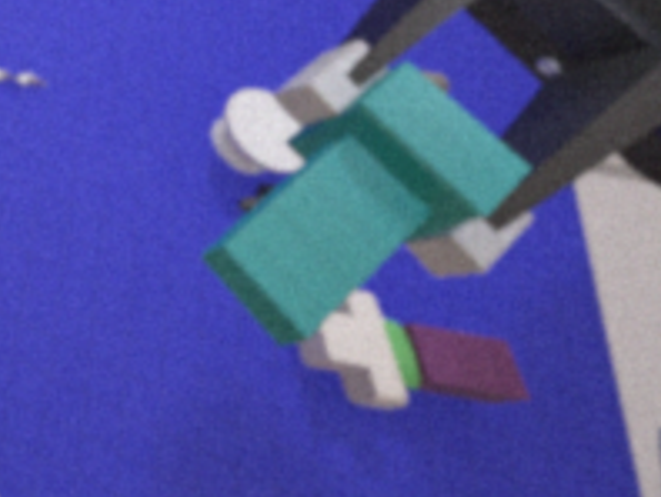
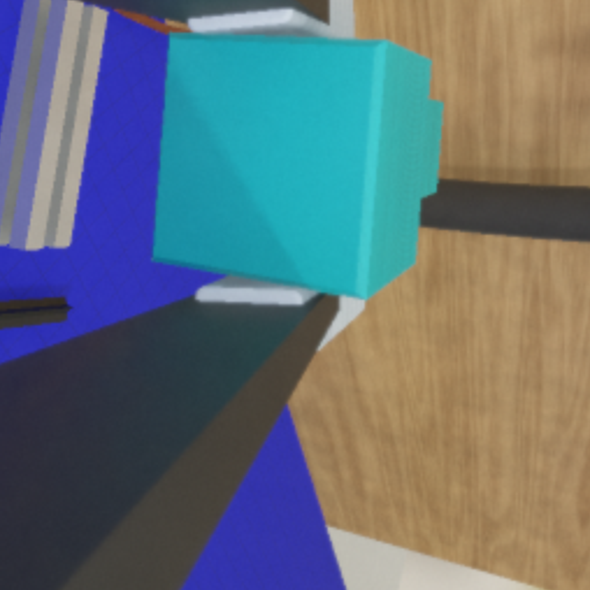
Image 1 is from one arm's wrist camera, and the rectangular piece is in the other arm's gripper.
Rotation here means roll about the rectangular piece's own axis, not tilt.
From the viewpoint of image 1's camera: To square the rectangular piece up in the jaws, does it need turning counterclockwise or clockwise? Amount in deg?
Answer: clockwise, 7 degrees
